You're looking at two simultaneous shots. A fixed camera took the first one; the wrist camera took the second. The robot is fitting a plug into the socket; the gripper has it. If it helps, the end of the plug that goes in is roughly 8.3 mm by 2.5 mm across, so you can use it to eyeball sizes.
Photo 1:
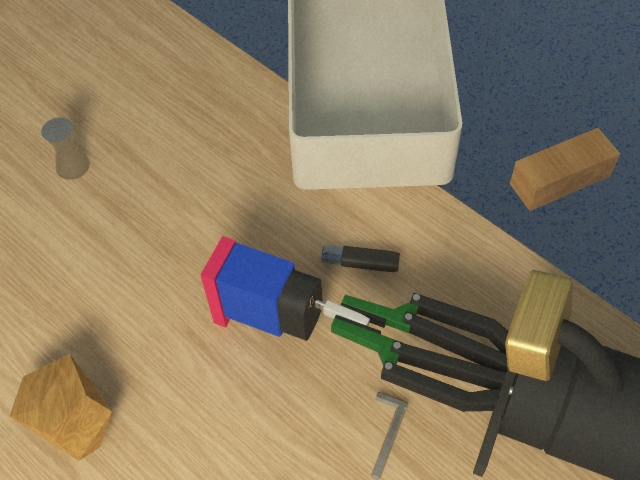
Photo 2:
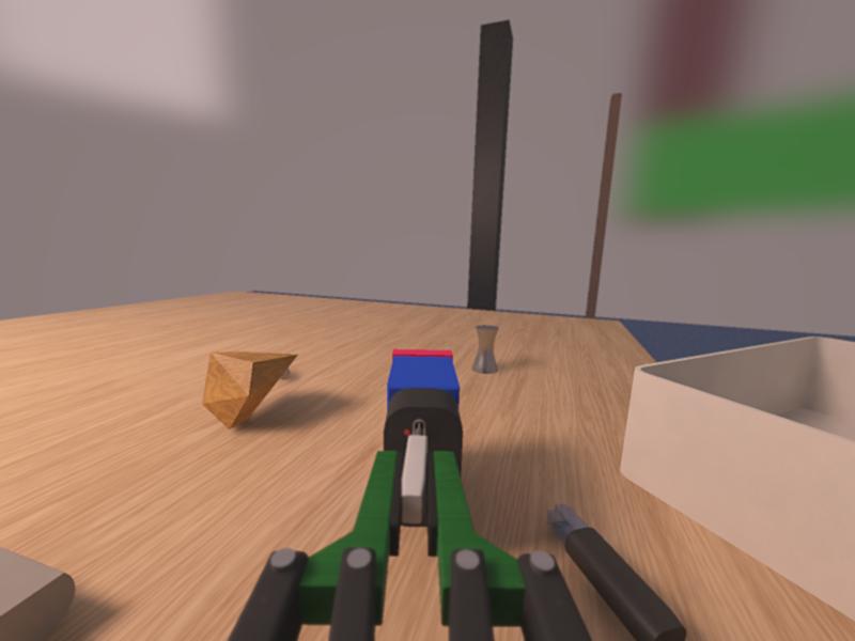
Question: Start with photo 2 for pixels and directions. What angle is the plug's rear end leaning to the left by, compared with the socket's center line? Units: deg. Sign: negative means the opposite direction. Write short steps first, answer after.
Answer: Tip at (418, 438)
30 mm back along its center line: (413, 492)
If it were straight, that would be at (418, 492)
The difference has a component of 5.1 px to the left
At about 3.53 px/mm, that's 5.1 / 3.53 = 1.4 mm
Its rear end leans asin(1.4 / 30) = 3° that way, so its tip points to the right
Final answer: 3

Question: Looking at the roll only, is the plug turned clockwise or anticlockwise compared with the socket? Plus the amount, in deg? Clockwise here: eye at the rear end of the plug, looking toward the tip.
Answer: 0 deg
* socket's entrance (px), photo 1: (311, 301)
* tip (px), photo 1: (315, 303)
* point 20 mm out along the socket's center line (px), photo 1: (340, 311)
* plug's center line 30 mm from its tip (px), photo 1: (357, 320)
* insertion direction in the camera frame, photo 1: [-0.92, -0.31, 0.23]
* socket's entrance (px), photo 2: (419, 432)
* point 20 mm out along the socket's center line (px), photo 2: (418, 463)
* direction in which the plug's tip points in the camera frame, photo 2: [0.04, -0.20, 0.98]
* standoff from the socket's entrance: 2.9 mm
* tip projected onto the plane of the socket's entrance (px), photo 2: (418, 434)
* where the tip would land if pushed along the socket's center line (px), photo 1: (311, 301)

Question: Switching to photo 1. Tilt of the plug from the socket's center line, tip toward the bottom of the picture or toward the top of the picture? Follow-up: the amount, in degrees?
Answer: up, 2 deg

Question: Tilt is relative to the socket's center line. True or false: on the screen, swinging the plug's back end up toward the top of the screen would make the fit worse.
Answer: False
